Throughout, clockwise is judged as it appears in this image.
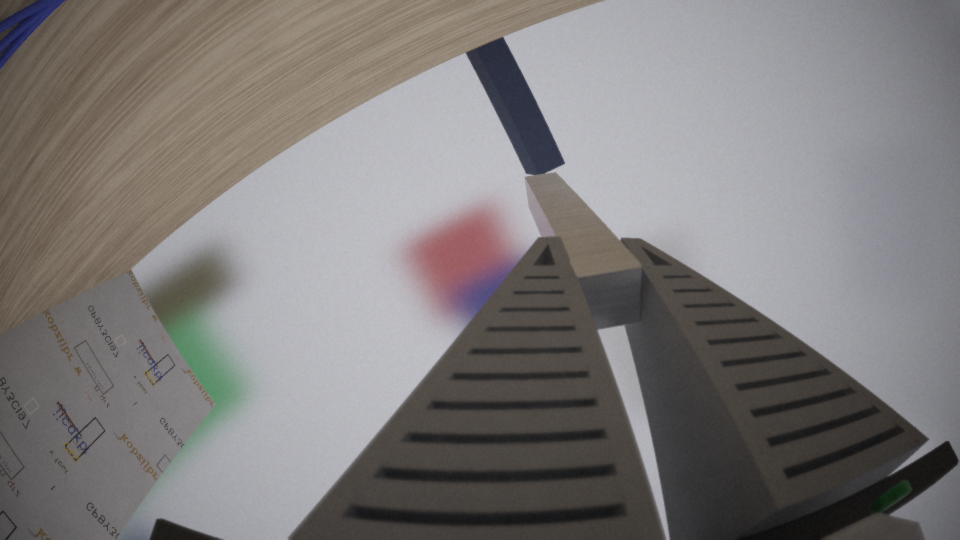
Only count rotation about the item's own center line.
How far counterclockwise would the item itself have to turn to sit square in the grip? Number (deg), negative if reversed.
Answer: -9.8
